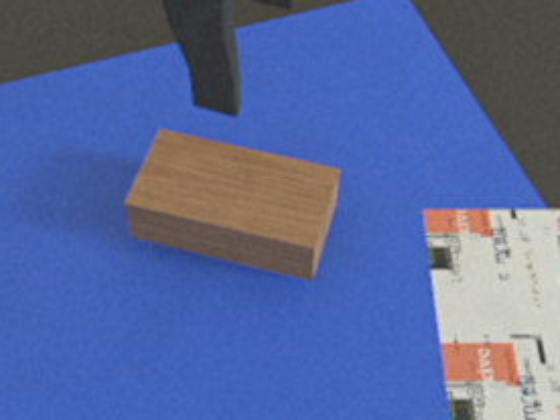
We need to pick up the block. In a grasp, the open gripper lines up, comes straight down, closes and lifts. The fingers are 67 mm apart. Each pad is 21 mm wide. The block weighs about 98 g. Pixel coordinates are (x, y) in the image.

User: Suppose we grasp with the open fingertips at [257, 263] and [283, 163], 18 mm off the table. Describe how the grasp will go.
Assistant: It's held firmly, and lifts cleanly.
